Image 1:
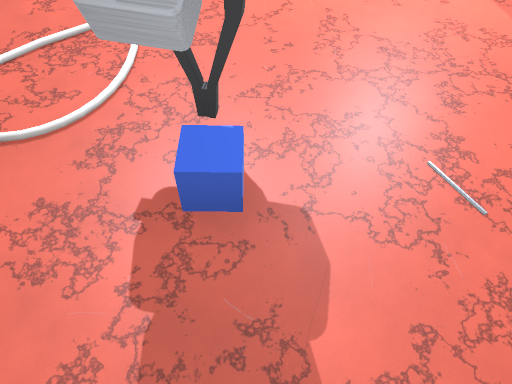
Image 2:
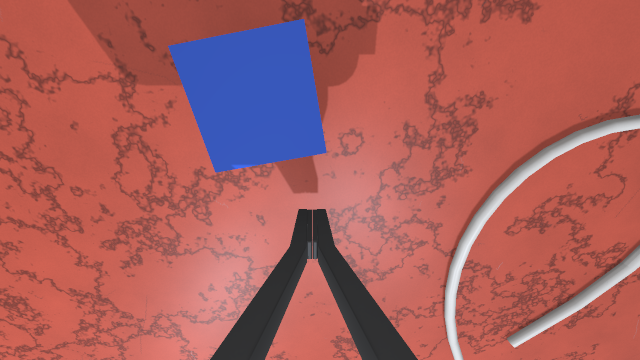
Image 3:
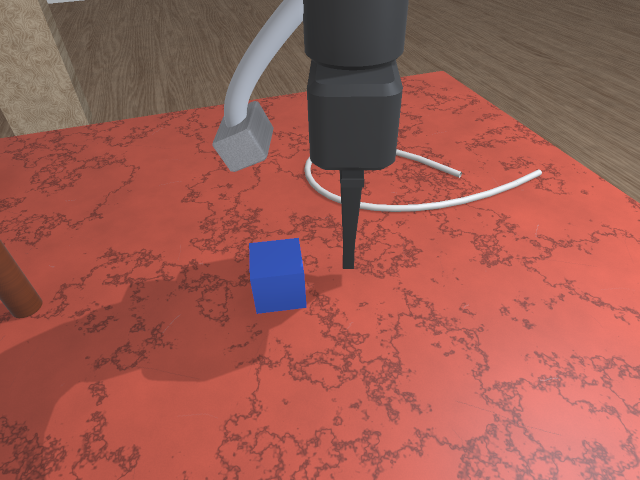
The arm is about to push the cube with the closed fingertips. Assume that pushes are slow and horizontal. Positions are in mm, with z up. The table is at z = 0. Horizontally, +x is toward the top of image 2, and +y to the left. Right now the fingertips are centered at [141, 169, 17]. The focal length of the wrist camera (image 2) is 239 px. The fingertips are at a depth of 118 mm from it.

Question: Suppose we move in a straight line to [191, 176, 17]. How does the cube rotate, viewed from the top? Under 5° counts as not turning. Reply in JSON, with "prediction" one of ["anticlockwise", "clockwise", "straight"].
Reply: {"prediction": "anticlockwise"}

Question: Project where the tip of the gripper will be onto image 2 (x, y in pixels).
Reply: [294, 111]
